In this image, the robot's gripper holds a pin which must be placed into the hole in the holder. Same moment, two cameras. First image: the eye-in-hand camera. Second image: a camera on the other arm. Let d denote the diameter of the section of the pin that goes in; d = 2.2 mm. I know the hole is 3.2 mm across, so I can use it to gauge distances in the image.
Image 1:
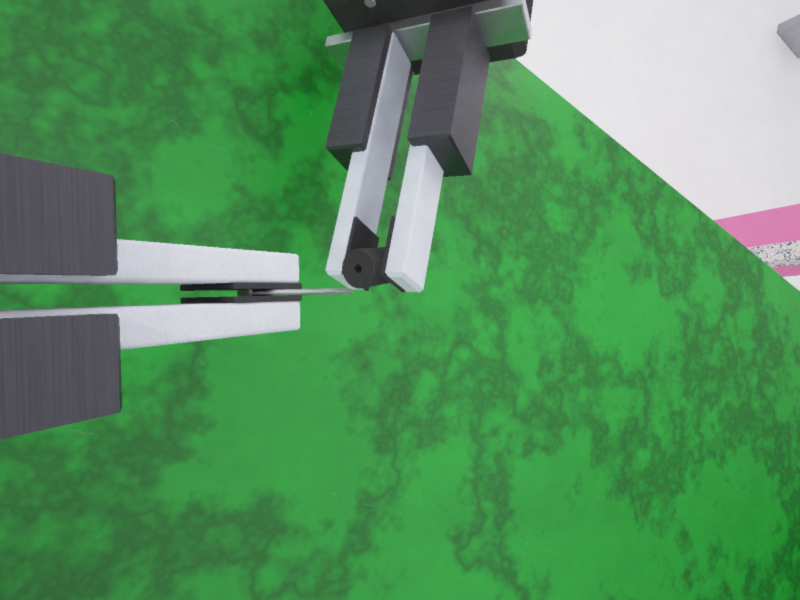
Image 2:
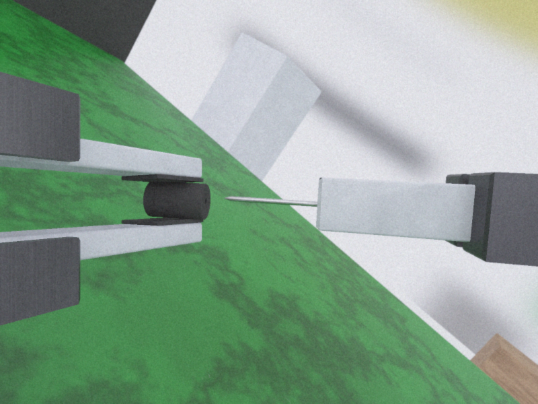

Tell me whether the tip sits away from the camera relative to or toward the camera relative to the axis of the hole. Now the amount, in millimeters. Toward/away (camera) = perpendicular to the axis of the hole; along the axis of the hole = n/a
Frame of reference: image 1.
0.5 mm toward
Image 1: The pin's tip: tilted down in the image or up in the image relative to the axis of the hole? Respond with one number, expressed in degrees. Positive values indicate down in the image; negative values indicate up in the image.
+6
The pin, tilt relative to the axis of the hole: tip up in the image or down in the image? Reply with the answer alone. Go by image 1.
down
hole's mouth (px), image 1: (357, 268)
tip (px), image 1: (353, 291)
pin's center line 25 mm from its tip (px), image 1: (309, 292)
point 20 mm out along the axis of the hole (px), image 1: (325, 273)
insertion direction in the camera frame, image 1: [0.49, -0.13, 0.86]
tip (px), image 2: (224, 198)
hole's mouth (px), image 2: (206, 201)
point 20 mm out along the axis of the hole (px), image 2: (253, 204)
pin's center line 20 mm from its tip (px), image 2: (268, 201)
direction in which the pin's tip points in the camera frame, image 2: [-0.98, -0.06, 0.18]
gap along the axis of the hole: 5.9 mm
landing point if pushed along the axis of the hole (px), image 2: (211, 197)
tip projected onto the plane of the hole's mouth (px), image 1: (362, 289)
